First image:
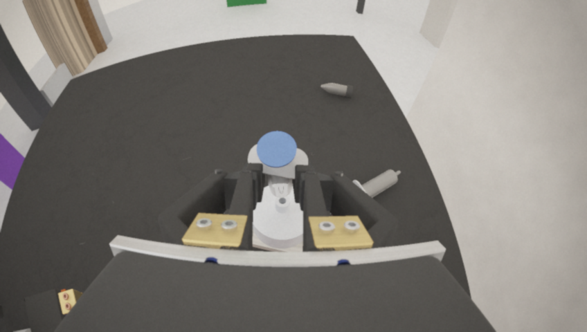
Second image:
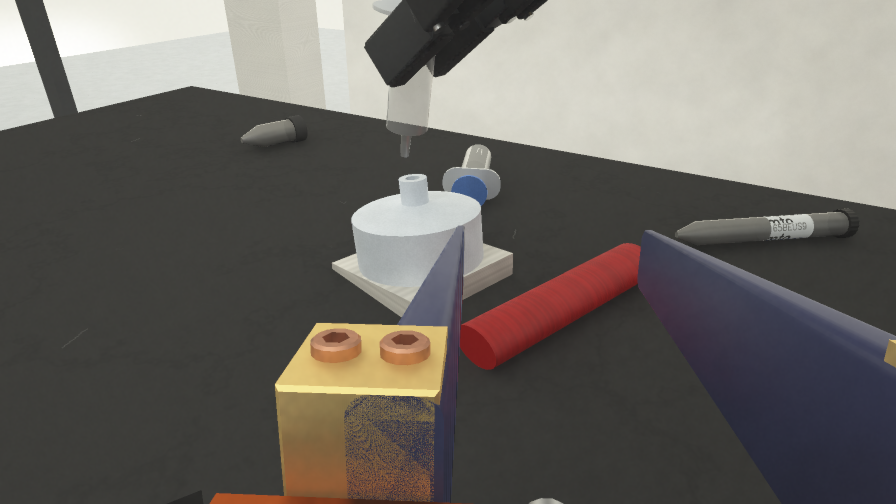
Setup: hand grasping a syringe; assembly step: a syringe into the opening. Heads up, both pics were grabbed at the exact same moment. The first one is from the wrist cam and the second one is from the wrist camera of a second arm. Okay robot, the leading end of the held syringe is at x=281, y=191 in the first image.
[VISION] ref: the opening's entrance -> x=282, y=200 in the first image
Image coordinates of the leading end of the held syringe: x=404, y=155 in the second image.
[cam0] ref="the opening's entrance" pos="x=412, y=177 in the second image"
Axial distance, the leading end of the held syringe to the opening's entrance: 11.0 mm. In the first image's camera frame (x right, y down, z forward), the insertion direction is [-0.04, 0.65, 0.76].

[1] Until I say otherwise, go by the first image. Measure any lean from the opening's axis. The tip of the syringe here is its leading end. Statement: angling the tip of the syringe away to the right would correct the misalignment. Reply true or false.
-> false
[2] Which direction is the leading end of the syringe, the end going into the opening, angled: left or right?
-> right
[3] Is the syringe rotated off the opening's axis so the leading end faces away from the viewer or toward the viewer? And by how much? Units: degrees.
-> 16° away
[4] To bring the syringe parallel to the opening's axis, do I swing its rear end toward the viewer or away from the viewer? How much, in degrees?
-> 16° away
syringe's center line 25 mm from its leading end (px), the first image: x=280, y=182
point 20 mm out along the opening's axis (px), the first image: x=283, y=188
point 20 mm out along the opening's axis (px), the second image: x=408, y=135
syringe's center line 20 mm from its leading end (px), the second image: x=407, y=114
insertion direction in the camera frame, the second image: [0.08, 0.91, 0.40]
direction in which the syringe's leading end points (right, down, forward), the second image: [-0.12, 0.81, 0.58]
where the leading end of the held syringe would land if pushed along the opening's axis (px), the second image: x=407, y=178
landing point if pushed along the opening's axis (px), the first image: x=281, y=198
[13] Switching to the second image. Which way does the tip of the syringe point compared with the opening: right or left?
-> Left
